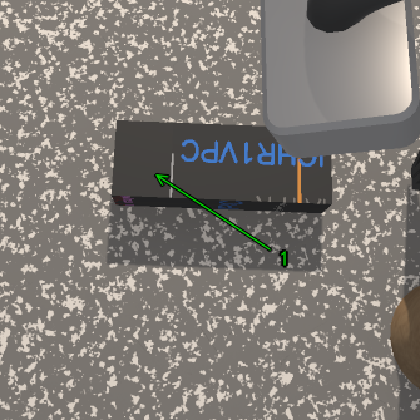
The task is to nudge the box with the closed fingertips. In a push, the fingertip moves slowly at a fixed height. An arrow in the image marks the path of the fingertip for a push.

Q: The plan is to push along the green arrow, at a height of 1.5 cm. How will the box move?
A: It slides, and turns clockwise by about 15° (seen from above).
